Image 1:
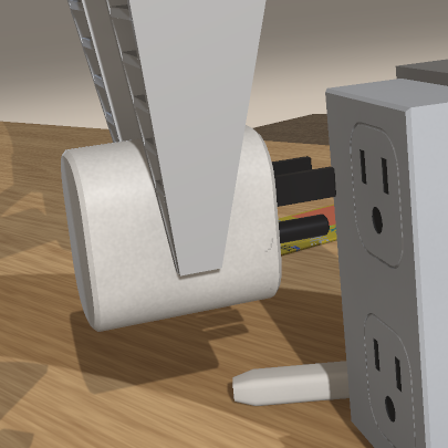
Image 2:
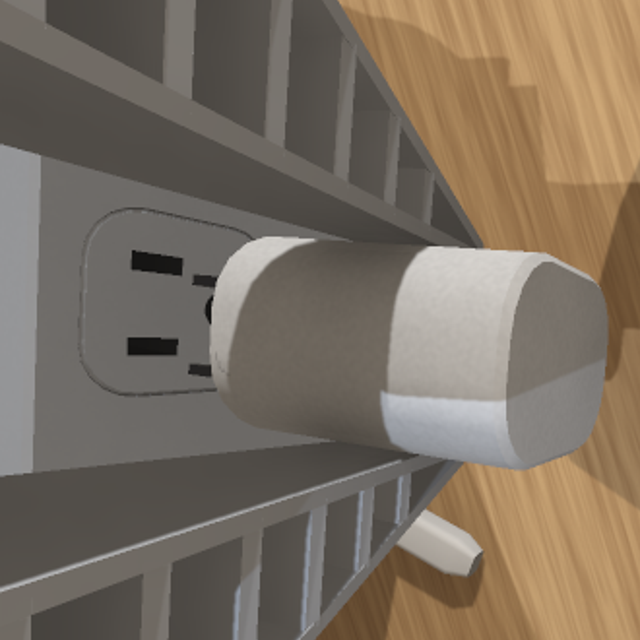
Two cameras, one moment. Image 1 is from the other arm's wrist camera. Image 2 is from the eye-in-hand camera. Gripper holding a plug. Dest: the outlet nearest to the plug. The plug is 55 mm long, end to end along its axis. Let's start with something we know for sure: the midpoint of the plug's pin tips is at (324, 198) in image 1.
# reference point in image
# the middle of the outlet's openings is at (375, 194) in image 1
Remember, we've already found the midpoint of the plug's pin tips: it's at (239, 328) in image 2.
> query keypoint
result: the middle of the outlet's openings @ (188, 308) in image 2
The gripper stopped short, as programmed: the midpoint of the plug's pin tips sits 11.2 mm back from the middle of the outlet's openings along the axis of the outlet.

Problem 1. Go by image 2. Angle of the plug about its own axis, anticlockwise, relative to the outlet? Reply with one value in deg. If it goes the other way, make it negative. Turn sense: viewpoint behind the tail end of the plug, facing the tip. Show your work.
Across its tip, its midline runs from (237, 374) to (242, 282)
Matched to the outlet, that would run from (239, 374) to (240, 282)
So it's rolled about 2° clockwise
Answer: -2
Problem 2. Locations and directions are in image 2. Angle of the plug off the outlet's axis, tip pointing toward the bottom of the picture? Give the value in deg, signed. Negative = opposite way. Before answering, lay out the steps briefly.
Tip at (239, 328)
50 mm back along its center line: (535, 361)
If it were straight, that would be at (532, 389)
The difference has a component of 27.7 px toward the top of the picture
At about 7.42 px/mm, that's 27.7 / 7.42 = 3.7 mm
Its tail end leans asin(3.7 / 50) = 4° that way, so its tip points toward the bottom of the picture
Answer: 4
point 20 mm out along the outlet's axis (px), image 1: (287, 207)
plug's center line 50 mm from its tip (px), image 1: (99, 237)
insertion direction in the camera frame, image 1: [0.97, -0.15, 0.17]
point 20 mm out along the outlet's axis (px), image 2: (289, 328)
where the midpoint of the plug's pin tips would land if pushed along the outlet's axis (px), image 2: (184, 317)
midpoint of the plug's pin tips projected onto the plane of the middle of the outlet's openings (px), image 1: (372, 190)
